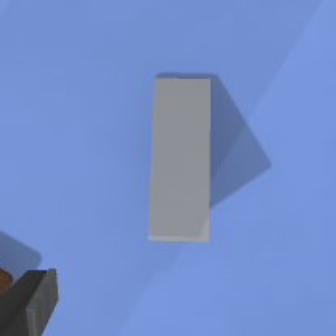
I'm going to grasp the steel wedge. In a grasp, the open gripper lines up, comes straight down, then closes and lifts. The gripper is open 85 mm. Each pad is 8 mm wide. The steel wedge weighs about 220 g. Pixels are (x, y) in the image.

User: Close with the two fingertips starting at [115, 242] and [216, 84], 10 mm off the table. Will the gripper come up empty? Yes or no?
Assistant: Yes
